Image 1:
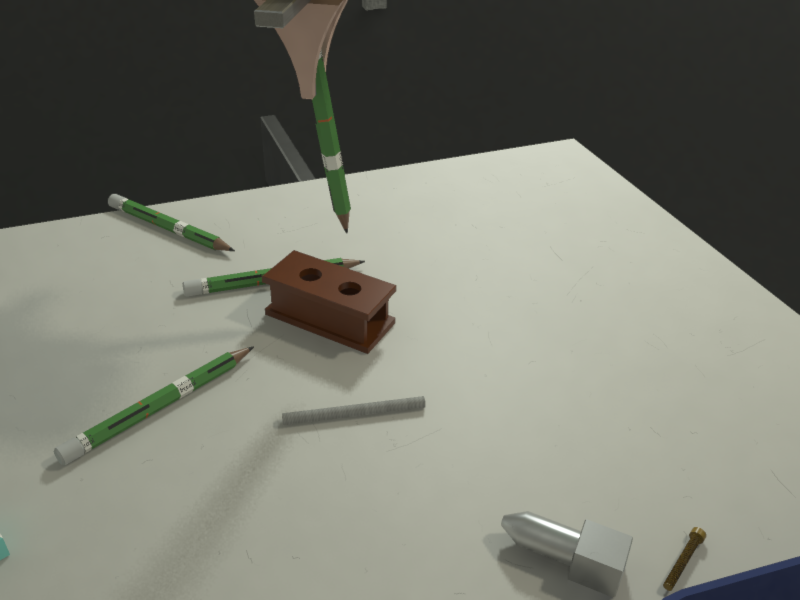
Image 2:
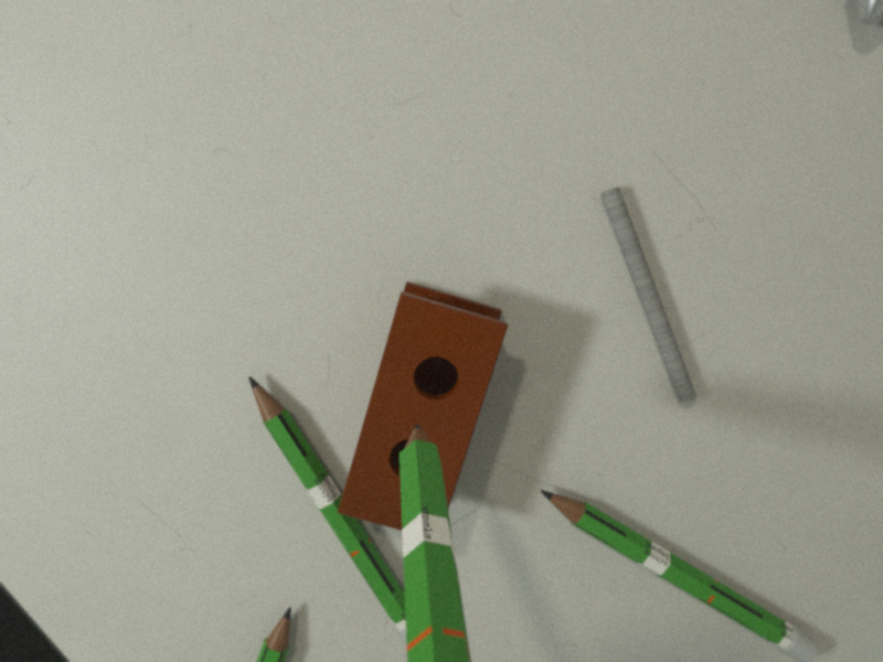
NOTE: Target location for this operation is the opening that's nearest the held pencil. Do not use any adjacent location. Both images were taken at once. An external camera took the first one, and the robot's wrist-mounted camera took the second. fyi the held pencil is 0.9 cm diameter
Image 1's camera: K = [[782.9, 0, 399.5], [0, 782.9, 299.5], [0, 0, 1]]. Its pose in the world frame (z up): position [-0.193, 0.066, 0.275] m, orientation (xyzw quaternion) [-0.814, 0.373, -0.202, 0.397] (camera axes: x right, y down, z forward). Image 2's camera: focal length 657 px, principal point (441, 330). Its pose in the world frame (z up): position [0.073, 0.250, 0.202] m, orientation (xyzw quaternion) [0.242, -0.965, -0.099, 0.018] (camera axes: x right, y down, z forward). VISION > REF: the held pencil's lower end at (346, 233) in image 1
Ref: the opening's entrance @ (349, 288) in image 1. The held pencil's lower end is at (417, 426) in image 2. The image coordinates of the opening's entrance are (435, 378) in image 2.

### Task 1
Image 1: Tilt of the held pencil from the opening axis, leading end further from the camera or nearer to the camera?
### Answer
Further
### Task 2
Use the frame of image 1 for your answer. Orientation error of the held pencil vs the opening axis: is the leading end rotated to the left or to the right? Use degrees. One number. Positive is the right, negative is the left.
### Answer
8.6
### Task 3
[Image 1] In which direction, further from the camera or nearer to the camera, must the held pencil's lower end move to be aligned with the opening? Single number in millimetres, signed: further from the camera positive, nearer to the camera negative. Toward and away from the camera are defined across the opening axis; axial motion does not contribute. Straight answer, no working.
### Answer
-4.0
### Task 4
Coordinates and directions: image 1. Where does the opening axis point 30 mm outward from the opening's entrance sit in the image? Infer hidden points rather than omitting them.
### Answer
(349, 241)
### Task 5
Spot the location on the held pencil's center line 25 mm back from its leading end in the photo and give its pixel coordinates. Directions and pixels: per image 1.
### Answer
(338, 192)
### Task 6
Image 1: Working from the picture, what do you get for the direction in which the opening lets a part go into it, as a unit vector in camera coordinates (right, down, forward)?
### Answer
[-0.03, 0.80, 0.60]
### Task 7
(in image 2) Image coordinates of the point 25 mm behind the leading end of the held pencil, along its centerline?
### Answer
(423, 486)
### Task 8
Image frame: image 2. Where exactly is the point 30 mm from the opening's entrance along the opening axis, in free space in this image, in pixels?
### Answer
(433, 413)
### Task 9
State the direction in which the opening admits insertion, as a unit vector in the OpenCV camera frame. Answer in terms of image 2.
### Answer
[0.01, -0.20, 0.98]
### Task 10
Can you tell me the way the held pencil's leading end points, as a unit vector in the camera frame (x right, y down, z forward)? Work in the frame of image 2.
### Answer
[-0.08, -0.32, 0.94]
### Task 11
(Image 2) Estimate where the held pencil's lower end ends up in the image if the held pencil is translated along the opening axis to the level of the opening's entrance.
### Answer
(423, 386)
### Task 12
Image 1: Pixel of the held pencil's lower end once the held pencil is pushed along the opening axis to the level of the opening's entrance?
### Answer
(347, 284)
